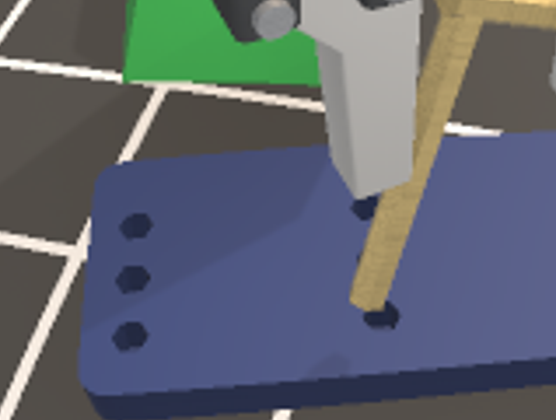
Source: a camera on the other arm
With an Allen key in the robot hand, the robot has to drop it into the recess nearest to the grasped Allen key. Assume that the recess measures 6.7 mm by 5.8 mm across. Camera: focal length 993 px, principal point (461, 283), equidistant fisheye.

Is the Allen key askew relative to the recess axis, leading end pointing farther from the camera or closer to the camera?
closer

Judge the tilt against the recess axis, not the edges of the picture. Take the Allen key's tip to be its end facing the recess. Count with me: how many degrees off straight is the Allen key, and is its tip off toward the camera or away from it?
20.5 degrees, toward the camera.

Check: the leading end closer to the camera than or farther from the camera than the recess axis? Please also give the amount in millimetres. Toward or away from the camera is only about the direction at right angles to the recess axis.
closer, 1.9 mm

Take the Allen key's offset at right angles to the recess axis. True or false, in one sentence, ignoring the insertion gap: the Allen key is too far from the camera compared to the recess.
False, it is not too far from the camera.

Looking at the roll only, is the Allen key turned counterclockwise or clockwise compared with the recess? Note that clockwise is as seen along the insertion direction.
counterclockwise

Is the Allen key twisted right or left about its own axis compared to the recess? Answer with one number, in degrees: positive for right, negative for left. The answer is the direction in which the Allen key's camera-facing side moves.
20.8

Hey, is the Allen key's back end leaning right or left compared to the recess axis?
right

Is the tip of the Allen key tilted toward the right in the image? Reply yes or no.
no
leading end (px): (365, 301)
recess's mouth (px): (381, 316)
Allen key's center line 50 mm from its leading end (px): (462, 14)
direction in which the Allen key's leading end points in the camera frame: [-0.31, 0.80, 0.51]
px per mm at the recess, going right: 5.9
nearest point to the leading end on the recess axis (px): (381, 291)
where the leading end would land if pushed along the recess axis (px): (365, 325)
